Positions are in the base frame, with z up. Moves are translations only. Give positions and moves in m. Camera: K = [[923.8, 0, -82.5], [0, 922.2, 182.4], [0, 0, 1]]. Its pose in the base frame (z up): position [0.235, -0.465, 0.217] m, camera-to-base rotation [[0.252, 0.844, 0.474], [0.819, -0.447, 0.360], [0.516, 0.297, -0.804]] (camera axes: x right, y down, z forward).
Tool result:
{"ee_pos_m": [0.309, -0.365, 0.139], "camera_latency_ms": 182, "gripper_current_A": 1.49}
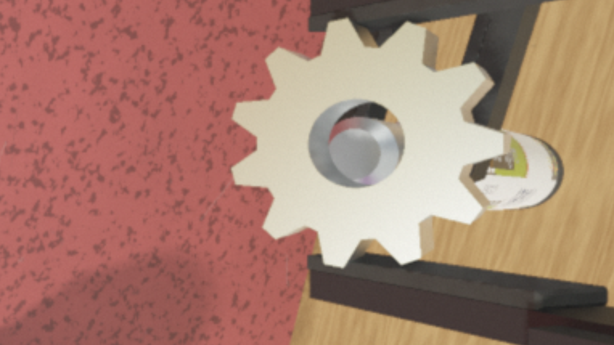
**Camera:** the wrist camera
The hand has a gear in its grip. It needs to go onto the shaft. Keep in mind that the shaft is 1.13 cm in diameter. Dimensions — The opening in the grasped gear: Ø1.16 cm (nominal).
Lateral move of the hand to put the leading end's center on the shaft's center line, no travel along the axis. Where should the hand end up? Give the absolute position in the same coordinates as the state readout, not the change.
[0.311, -0.367, 0.135]
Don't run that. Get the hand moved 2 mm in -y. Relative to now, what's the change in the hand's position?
[0.000, -0.002, 0.000]
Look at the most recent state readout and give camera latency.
182 ms
